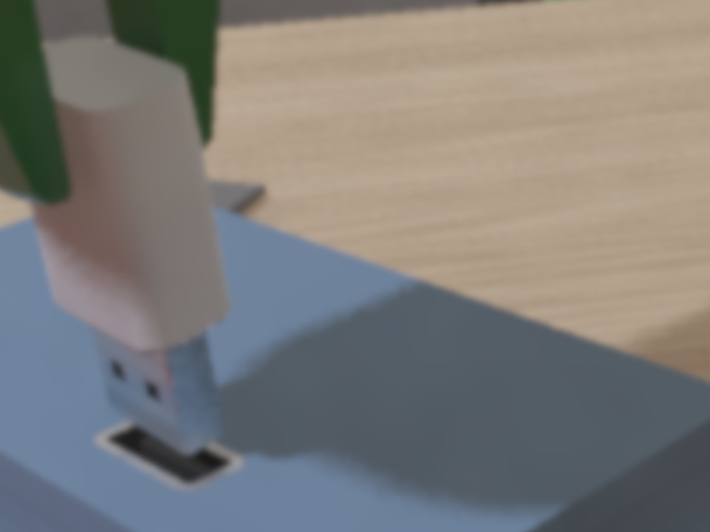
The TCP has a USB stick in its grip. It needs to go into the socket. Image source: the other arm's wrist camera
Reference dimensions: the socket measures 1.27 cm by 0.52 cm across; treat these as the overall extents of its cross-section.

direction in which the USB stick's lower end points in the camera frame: [0.10, 0.80, 0.59]
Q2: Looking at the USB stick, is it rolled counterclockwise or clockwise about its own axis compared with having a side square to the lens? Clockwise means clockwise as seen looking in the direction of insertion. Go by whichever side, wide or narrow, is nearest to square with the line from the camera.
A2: counterclockwise
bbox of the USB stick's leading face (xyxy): [109, 388, 227, 458]
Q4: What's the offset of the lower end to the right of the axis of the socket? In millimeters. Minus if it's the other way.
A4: +0.3
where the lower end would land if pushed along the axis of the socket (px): (169, 438)
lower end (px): (167, 422)
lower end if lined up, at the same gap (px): (165, 433)
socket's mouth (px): (168, 450)
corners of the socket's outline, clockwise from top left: (103, 439), (149, 418), (235, 463), (188, 486)
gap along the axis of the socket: 1.7 mm
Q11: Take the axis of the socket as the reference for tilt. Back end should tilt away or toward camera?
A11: away
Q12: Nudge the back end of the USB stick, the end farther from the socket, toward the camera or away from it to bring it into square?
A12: Away from it
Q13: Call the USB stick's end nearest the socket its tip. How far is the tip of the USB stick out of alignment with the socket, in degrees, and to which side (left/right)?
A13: 4 degrees, right
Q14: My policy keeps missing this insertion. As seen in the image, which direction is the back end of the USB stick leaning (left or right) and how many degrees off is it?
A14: Left, 4 degrees
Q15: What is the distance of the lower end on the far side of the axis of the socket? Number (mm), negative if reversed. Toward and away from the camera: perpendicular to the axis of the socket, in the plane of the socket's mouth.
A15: +2.2
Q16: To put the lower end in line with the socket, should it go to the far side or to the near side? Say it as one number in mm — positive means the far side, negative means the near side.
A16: -2.2
